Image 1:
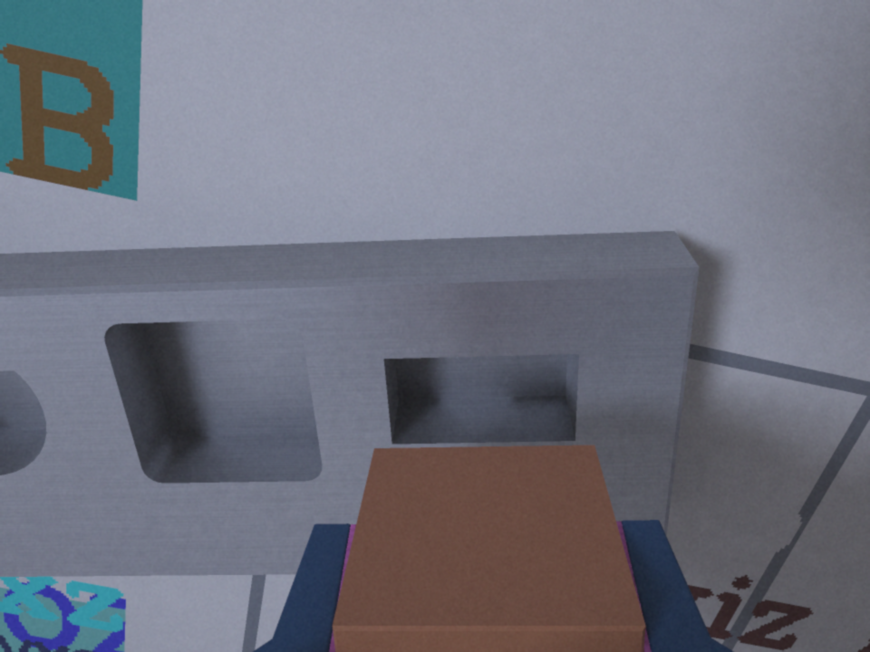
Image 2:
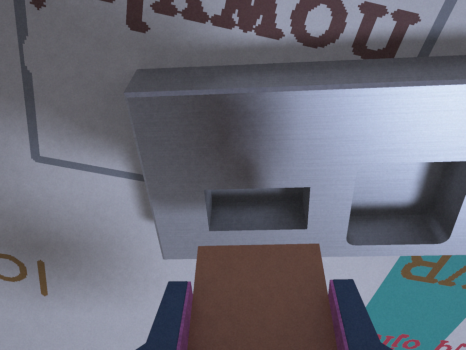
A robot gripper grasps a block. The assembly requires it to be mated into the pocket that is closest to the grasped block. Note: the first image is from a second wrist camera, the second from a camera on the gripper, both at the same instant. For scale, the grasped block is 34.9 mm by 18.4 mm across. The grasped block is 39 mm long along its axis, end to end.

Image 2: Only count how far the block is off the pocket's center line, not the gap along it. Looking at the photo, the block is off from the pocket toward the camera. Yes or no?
Yes
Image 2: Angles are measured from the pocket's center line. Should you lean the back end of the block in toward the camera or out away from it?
toward
